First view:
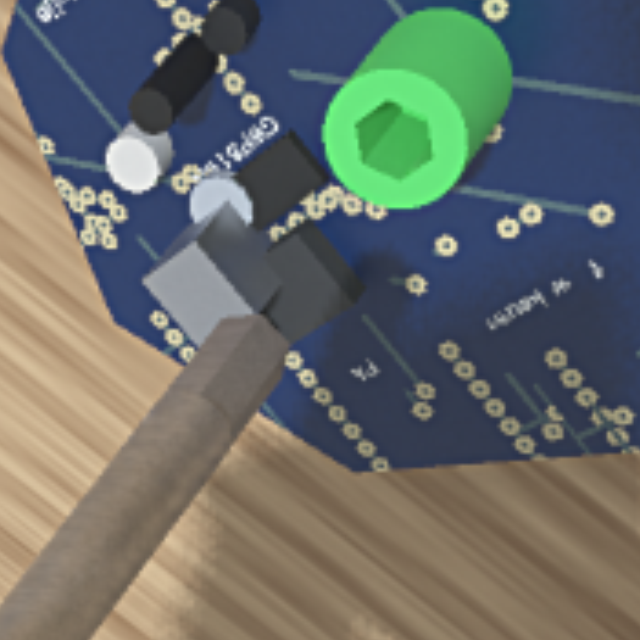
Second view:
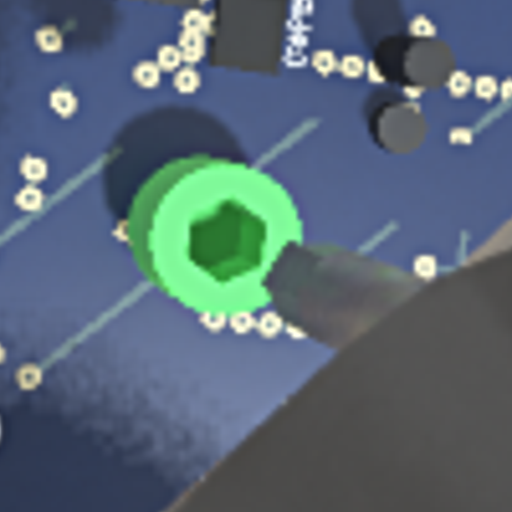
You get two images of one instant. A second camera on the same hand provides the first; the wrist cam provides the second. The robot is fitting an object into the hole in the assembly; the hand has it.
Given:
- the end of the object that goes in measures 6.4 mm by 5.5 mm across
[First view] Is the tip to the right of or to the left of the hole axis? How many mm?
right, 0.9 mm
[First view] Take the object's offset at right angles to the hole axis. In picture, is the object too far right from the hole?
Yes
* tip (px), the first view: [254, 345]
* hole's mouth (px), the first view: [393, 140]
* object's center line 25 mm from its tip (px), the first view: [88, 565]
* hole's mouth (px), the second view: [227, 240]
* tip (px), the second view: [305, 282]
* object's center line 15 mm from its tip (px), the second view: [369, 310]
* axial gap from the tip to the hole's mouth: 25.8 mm
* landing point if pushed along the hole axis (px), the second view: [215, 242]
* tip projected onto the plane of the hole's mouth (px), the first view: [403, 147]
